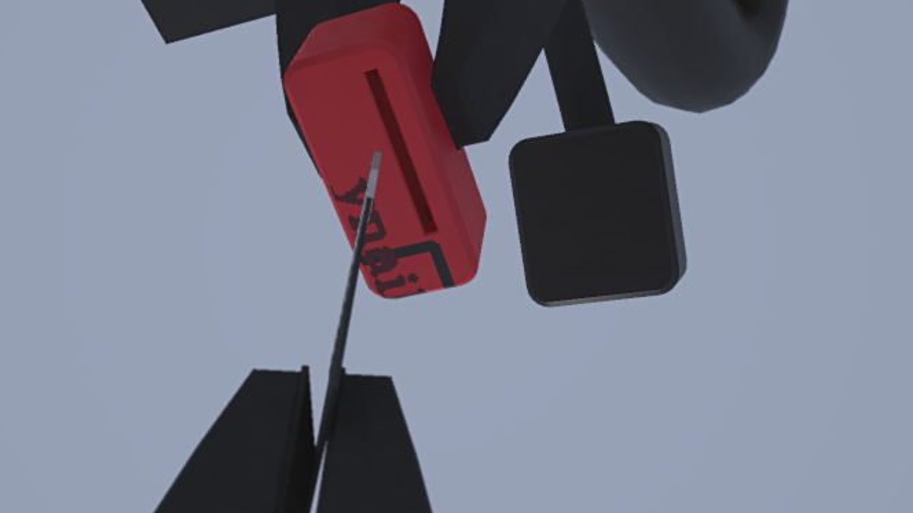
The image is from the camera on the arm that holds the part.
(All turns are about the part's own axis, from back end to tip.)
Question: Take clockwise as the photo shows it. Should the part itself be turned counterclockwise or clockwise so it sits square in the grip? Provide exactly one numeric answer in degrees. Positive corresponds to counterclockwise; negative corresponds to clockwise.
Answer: 11

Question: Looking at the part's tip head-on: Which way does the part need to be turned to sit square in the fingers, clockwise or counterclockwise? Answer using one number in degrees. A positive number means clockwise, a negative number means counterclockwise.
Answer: 11

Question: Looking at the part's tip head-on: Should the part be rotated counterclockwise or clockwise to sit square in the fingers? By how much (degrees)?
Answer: Clockwise, 11 degrees

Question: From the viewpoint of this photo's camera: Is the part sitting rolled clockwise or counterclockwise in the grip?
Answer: Clockwise
